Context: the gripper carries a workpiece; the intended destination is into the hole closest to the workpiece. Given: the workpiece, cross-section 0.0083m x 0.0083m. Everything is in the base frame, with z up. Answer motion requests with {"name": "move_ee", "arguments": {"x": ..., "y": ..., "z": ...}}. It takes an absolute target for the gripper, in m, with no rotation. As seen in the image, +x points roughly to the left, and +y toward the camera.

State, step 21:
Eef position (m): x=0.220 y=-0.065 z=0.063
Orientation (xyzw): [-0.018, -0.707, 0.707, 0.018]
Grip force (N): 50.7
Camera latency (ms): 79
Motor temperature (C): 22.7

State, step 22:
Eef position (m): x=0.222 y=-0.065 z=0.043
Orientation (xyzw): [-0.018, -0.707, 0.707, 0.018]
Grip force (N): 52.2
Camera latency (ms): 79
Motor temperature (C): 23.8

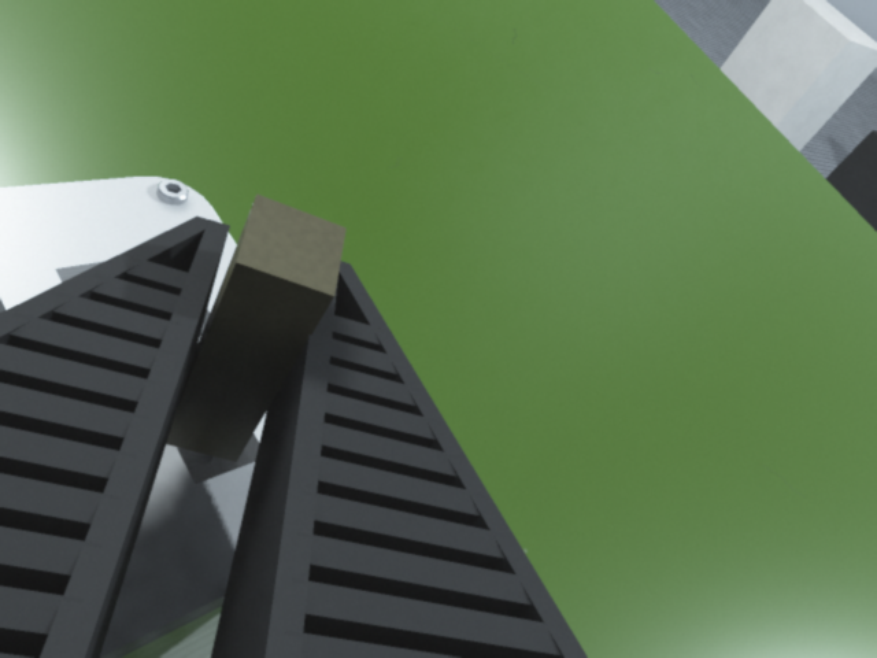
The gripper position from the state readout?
x=0.222 y=-0.065 z=0.043

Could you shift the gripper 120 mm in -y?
{"name": "move_ee", "arguments": {"x": 0.222, "y": -0.185, "z": 0.043}}
